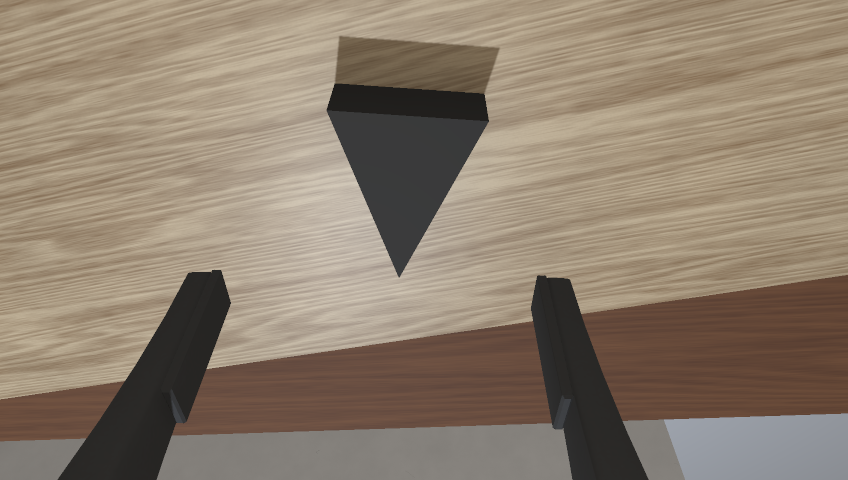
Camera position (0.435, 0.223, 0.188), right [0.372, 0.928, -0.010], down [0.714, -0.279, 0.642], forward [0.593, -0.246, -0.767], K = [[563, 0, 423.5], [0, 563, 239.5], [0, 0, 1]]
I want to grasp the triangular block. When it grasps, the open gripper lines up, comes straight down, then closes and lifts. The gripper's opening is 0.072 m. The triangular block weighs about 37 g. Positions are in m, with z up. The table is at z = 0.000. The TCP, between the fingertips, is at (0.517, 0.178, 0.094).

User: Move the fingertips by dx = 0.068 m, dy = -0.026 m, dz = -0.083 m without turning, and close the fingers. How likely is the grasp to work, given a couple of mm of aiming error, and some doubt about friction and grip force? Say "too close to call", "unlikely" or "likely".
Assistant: too close to call
